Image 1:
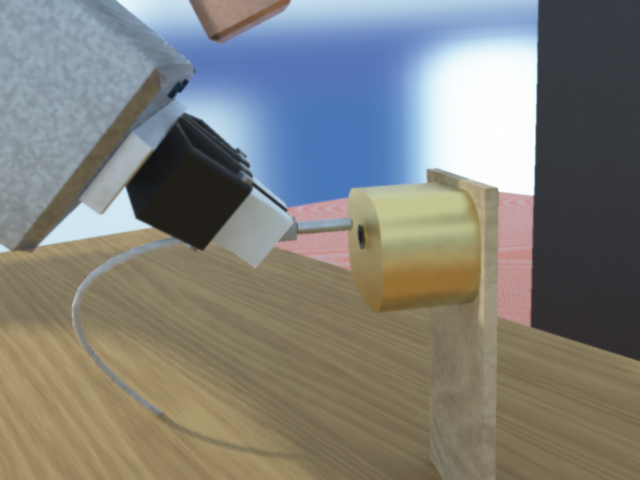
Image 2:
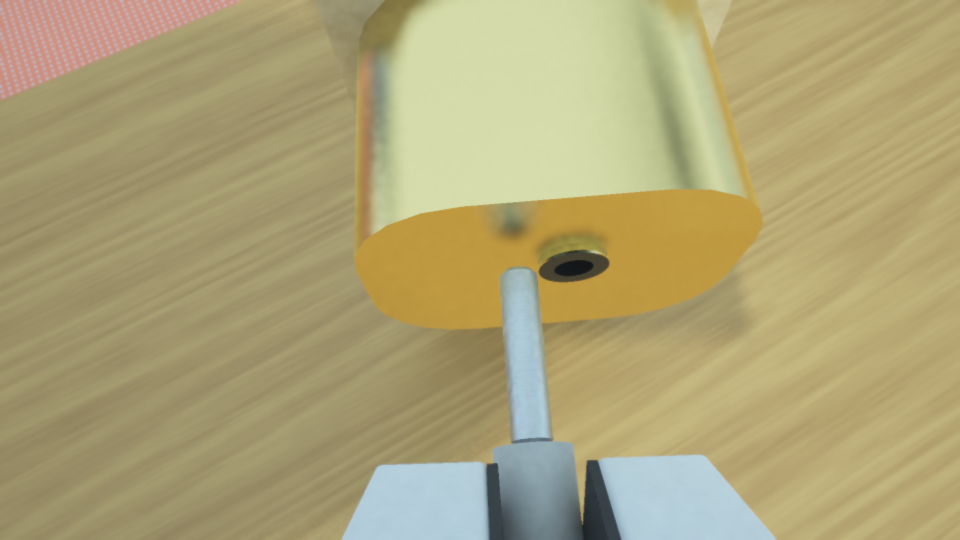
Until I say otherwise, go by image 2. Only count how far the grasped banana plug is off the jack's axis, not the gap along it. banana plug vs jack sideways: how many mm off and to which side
6 mm, left

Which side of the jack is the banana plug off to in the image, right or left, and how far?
Left, 6 mm

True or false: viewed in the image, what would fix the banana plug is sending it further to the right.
True

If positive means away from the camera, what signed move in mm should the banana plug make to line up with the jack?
+4 mm
